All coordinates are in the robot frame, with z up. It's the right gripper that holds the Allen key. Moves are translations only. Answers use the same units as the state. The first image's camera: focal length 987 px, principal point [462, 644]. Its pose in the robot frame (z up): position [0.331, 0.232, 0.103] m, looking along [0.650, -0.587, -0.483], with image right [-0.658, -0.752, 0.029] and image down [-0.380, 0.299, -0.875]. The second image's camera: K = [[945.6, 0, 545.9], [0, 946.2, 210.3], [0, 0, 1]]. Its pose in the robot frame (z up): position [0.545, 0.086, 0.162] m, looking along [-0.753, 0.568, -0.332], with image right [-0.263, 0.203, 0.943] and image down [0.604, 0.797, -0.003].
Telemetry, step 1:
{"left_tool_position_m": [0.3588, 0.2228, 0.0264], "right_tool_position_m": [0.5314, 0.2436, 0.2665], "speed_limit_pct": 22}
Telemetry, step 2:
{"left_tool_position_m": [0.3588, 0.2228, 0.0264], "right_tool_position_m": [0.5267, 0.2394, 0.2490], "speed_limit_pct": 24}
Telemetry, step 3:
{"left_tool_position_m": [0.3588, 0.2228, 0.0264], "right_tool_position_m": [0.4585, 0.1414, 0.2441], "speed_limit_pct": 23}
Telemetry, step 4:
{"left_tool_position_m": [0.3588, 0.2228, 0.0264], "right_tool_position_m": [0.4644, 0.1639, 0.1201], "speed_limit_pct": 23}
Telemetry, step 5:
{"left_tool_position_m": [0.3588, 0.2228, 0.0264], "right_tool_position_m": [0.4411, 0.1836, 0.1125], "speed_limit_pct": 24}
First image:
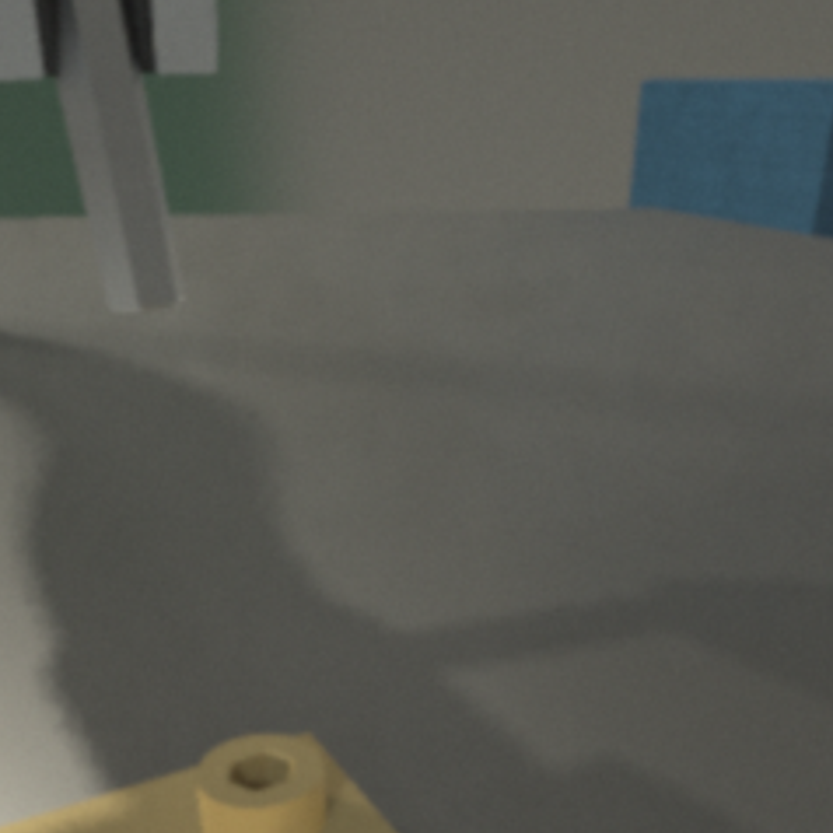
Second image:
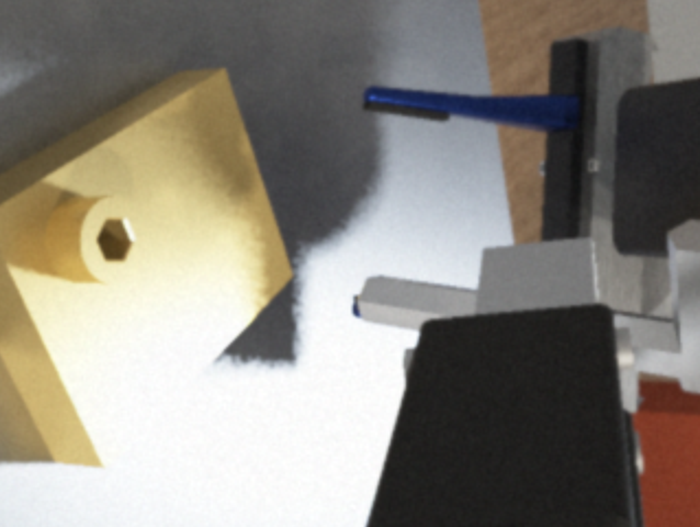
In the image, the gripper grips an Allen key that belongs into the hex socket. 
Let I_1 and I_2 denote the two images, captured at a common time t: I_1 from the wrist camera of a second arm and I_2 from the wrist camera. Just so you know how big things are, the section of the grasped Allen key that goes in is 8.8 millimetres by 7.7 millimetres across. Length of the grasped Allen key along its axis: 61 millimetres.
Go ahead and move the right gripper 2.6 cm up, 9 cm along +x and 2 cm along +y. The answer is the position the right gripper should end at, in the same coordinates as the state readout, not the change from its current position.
[0.5311, 0.2036, 0.1385]
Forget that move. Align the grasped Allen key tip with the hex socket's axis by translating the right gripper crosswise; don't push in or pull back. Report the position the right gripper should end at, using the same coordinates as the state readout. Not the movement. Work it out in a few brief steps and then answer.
Now at [0.4411, 0.1836, 0.1125]
Move by [-0.0106, -0.0034, 0.0000]
x: 0.4411 - 0.0106 = 0.4305
y: 0.1836 - 0.0034 = 0.1802
z: 0.1125 + 0.0000 = 0.1125
Answer: [0.4305, 0.1802, 0.1125]
